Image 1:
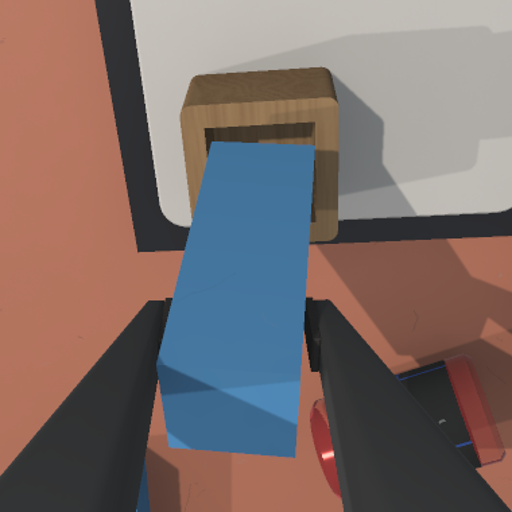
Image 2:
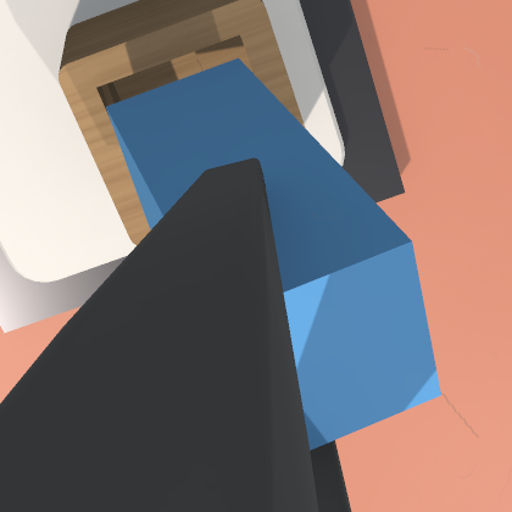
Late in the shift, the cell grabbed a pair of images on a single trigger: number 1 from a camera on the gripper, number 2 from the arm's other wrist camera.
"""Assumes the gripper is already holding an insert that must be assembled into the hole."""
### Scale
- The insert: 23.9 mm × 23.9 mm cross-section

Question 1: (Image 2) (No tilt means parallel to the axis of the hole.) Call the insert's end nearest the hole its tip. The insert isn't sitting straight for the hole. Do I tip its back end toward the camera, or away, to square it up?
Toward

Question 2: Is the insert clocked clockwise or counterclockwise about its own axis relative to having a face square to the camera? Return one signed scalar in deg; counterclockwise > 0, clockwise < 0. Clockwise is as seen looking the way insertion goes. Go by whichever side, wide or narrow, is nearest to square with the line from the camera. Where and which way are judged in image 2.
-15

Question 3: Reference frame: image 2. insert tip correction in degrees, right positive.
11

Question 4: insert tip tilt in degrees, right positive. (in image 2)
-11

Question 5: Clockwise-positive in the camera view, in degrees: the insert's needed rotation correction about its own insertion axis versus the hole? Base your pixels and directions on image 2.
-4°

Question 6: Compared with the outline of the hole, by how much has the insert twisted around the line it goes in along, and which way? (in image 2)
Clockwise, 4°.

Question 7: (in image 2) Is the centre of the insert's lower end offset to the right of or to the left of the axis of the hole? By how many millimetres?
Left, 0.7 mm

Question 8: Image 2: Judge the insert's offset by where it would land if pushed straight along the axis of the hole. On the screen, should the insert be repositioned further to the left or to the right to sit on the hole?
It should be repositioned further to the right.
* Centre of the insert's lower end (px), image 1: [262, 186]
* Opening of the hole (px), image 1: [262, 176]
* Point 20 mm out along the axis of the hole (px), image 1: [261, 212]
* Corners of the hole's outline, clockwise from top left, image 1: [204, 128], [315, 121], [316, 222], [214, 227]
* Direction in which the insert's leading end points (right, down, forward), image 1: [0.12, -0.71, 0.69]
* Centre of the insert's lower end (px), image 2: [192, 144]
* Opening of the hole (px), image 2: [194, 129]
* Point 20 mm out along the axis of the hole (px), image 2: [201, 172]
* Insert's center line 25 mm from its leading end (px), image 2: [232, 204]
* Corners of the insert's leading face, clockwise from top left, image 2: [105, 106], [238, 57], [271, 178], [148, 225]
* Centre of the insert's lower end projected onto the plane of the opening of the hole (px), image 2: [190, 129]
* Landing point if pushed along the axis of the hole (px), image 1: [263, 174]

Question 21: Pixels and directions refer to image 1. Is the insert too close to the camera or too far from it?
Too close

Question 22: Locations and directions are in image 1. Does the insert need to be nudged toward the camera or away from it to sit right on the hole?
Away from it

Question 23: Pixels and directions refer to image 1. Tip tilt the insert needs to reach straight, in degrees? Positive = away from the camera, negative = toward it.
+11°
